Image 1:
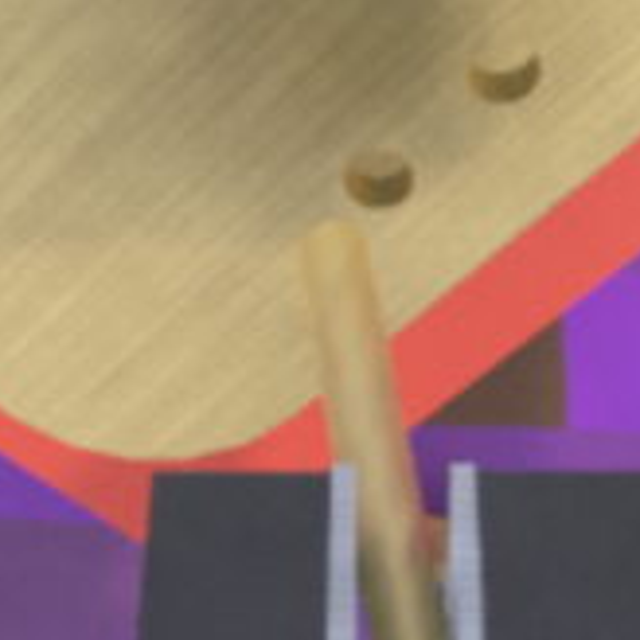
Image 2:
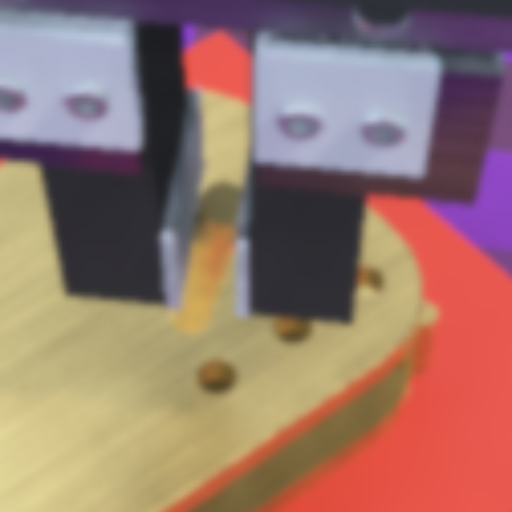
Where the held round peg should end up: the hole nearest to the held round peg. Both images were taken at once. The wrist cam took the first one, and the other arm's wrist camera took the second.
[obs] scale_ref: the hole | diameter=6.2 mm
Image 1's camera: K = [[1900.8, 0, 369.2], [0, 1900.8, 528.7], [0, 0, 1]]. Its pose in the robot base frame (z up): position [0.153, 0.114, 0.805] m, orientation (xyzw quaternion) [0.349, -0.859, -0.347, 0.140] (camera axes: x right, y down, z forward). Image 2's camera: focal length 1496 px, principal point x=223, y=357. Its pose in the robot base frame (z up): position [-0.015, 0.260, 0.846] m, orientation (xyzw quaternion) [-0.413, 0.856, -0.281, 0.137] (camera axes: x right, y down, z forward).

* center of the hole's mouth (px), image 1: x=379, y=179
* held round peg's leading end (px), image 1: x=329, y=244
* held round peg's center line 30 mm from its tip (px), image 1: x=393, y=561
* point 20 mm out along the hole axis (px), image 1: x=379, y=320
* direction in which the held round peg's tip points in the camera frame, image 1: [-0.17, -0.86, 0.49]
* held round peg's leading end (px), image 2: x=190, y=314
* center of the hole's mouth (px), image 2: x=216, y=376
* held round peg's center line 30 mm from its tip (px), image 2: x=216, y=232
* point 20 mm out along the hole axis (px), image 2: x=215, y=292
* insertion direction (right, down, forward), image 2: [0.00, 0.59, 0.80]
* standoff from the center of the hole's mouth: 0.012 m
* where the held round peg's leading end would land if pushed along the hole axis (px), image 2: x=191, y=364
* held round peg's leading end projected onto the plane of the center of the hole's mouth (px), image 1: x=332, y=162

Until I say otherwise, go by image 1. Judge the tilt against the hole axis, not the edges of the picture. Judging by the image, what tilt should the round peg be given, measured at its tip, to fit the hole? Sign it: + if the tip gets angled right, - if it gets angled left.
10°

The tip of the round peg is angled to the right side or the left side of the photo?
It is angled to the left side.

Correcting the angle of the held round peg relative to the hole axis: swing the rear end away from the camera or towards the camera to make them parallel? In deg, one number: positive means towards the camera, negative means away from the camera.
16

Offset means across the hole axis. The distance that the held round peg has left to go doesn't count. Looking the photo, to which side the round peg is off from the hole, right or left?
Left

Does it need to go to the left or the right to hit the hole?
right

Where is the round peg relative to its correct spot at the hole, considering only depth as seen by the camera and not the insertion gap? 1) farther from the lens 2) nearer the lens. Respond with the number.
2

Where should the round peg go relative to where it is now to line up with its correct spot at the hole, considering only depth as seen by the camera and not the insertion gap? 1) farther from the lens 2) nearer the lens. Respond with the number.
1

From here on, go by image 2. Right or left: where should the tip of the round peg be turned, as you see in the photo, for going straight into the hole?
right

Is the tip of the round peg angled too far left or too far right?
Too far left
